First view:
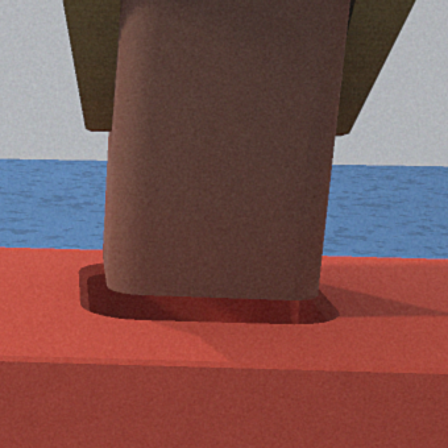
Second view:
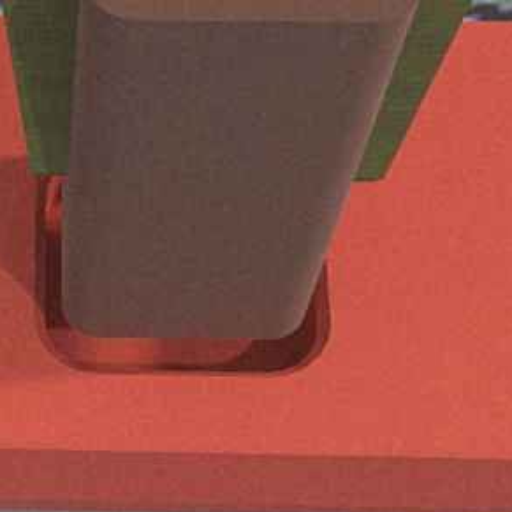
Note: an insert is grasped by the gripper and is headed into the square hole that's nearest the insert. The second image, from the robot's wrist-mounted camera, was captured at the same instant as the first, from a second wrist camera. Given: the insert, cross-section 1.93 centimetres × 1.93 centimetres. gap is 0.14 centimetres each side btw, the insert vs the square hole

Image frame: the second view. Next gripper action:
It's lined up and straight, so push it straight in.
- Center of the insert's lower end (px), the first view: [203, 273]
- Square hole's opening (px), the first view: [200, 290]
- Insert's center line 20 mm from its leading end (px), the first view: [220, 61]
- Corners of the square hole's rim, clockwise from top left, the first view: [86, 262], [292, 268], [339, 323], [90, 316]
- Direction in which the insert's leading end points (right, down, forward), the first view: [-0.03, 0.95, 0.31]
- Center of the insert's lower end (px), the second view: [180, 234]
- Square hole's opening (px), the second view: [179, 247]
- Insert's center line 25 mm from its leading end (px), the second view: [221, 26]
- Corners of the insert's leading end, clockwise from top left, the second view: [62, 135], [293, 137], [306, 340], [61, 336]
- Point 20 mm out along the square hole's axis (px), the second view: [212, 92]
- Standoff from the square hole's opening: 1.7 mm
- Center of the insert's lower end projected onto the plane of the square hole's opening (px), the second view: [178, 245]
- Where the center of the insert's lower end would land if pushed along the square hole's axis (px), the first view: [202, 290]
